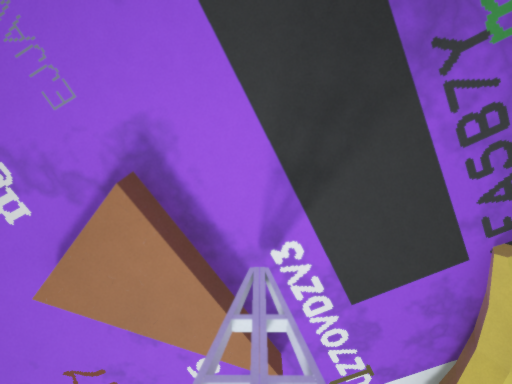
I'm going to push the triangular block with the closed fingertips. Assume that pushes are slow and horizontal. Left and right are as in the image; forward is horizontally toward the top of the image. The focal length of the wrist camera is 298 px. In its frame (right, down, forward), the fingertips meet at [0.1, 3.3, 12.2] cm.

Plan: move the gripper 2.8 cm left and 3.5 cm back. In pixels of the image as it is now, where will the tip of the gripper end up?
[196, 335]

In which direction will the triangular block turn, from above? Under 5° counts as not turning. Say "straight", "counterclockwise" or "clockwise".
clockwise

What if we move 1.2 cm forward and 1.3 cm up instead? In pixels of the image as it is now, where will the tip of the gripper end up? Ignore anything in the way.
[260, 265]
